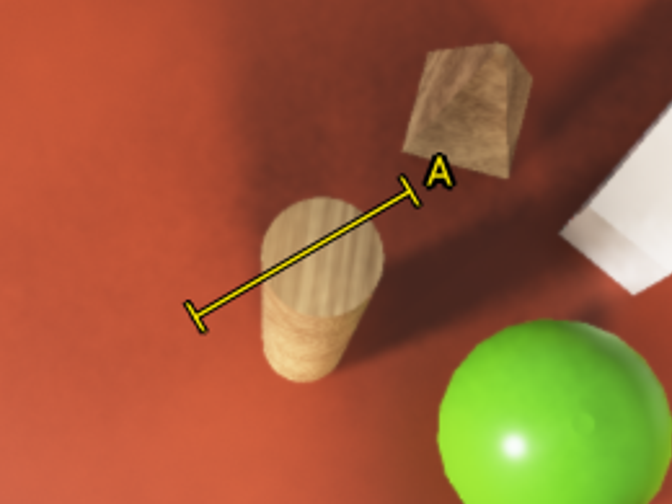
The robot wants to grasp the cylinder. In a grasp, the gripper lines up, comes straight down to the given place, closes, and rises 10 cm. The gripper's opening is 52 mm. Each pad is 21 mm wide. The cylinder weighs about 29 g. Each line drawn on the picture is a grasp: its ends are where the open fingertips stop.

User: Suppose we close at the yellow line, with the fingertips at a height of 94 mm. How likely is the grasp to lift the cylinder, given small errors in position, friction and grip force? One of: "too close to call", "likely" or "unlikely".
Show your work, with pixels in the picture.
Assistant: Open fingertips: (195, 317) and (409, 191)
Way in: clear.
The fingers overlap it by 21 mm from their tips.
Width at the pads: 21 mm
Once gripped, the pads press on it about 10° from head-on.
Weight: about 29 g
Center of mass: (310, 308), 5 mm horizontally from the middle of where it's gripped
The pads can hold that.
Answer: likely
